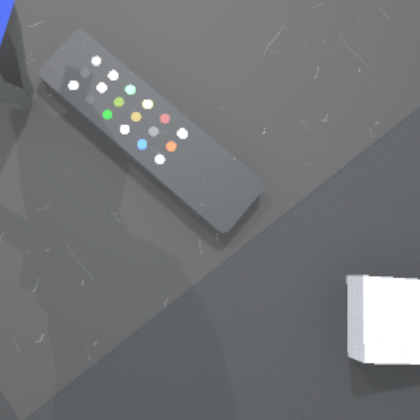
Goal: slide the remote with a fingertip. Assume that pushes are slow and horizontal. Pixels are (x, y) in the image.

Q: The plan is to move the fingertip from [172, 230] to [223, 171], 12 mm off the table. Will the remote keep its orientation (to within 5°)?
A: No
